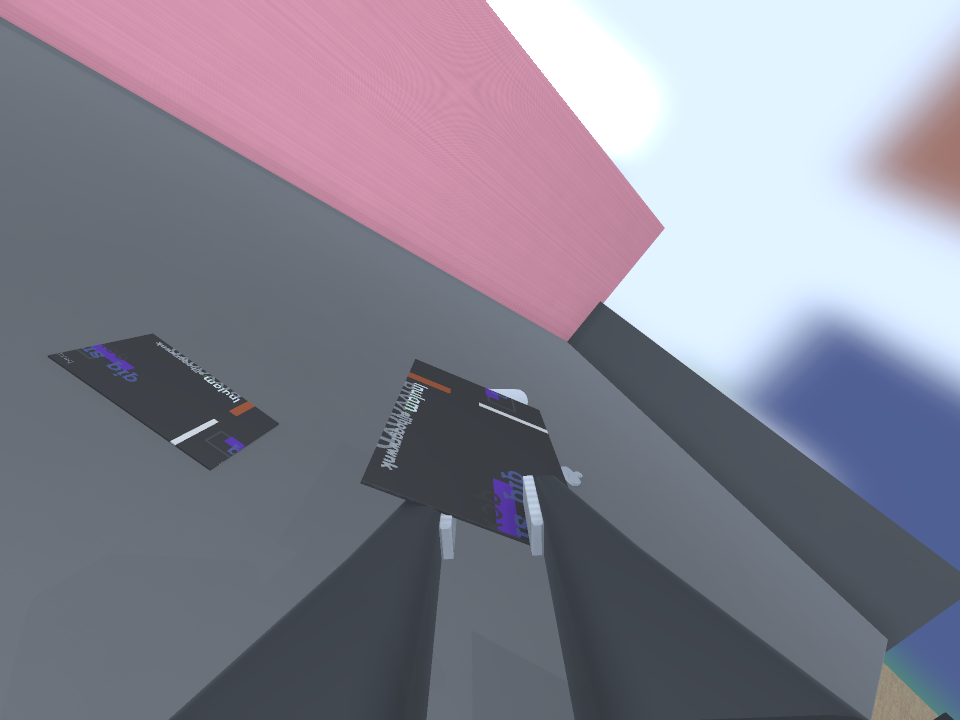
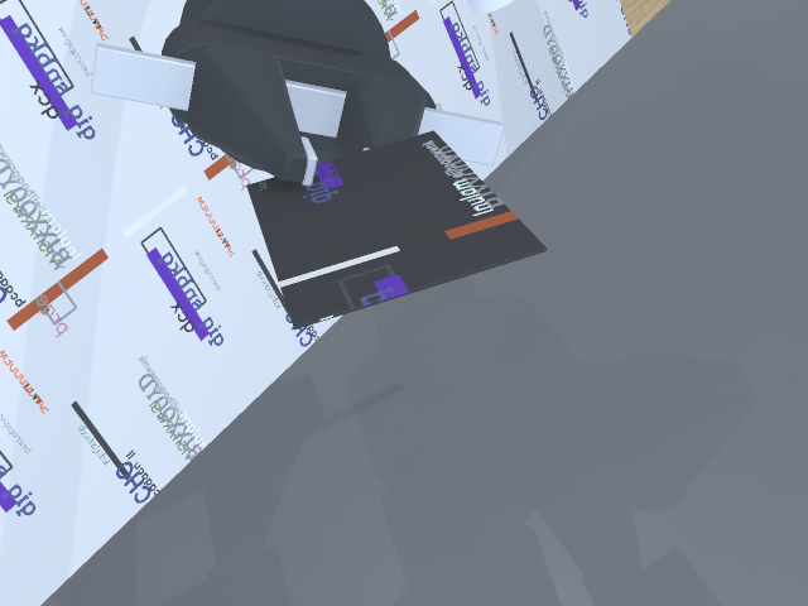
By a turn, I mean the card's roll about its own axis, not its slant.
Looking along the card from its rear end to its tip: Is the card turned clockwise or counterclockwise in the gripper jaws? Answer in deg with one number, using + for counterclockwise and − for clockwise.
-27
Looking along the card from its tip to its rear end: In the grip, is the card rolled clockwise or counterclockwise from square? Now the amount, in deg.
27 degrees counterclockwise
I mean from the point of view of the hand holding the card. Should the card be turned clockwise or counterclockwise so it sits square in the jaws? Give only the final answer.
counterclockwise
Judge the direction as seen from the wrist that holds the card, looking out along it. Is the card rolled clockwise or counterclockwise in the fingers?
clockwise
